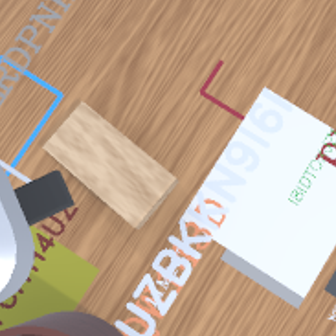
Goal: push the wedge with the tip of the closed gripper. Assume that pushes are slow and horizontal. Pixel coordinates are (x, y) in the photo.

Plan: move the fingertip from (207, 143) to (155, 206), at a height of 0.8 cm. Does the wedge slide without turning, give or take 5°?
No.
